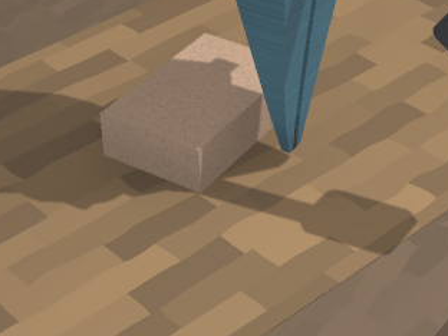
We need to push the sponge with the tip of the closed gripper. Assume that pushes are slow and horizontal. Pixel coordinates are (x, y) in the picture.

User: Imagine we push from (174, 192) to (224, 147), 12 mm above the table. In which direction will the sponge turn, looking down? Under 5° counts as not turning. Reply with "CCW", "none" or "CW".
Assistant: CCW
